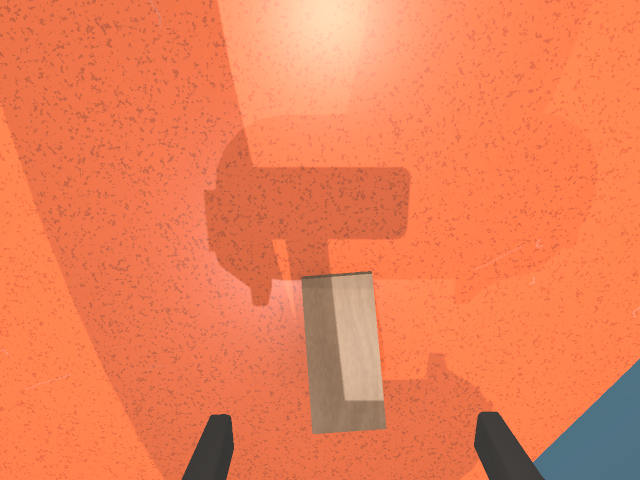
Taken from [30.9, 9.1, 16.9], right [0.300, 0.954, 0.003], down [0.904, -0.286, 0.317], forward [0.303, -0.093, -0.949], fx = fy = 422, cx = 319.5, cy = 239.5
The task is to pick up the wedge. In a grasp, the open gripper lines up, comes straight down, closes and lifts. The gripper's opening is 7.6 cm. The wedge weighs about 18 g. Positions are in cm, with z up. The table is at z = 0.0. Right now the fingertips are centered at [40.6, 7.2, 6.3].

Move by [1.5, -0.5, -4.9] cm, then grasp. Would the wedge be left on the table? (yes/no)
no

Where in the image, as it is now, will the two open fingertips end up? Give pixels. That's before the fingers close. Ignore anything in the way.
[256, 377] and [431, 376]

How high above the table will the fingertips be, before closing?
1.3 cm
